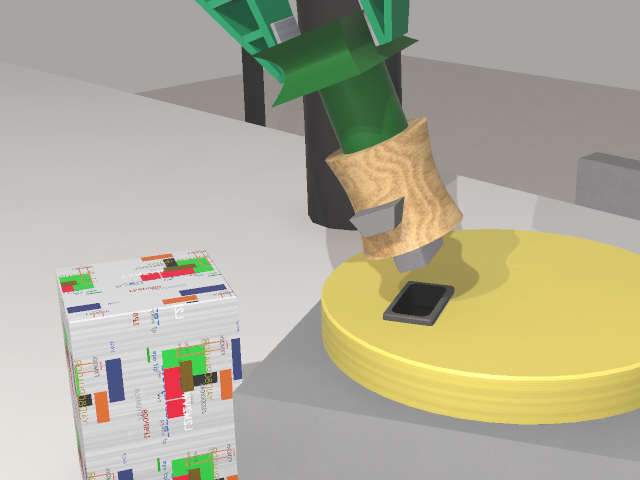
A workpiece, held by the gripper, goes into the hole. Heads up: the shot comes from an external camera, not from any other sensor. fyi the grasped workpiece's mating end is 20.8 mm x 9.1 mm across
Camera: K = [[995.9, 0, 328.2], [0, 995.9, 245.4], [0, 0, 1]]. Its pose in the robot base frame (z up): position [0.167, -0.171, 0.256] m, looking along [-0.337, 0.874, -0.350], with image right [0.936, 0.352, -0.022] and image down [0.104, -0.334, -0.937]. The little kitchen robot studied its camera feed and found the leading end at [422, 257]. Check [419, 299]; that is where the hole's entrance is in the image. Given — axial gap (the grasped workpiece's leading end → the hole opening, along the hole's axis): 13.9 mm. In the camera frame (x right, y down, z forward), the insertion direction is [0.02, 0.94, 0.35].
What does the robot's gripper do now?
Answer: Swing the workpiece's back end 21 degrees to the right and 6 degrees toward the viewer, pivoting on its leading end. Shift the workpiece 2.0 mm away from the viewer. Then guide it straight in.
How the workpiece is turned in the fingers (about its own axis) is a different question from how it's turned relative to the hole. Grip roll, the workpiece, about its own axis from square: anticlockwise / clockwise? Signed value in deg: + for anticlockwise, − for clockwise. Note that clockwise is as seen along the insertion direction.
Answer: 0
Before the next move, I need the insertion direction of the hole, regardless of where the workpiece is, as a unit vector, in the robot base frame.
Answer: [0.00, 0.00, -1.00]
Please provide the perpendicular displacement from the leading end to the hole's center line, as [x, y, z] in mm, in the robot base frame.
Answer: [-1.1, 1.7, 0.0]
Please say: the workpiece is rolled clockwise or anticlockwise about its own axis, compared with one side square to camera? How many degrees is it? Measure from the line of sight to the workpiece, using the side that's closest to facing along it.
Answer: Clockwise, 22 degrees
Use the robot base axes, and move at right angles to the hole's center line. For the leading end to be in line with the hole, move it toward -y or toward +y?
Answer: +y
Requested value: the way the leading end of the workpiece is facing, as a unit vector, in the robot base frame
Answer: [0.37, 0.00, -0.93]
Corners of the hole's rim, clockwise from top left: [411, 282], [448, 287], [428, 317], [389, 312]
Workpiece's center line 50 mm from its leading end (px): [359, 95]
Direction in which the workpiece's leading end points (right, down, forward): [0.37, 0.91, 0.20]
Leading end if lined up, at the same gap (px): [420, 255]
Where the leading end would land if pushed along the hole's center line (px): [421, 302]
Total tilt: 22 degrees
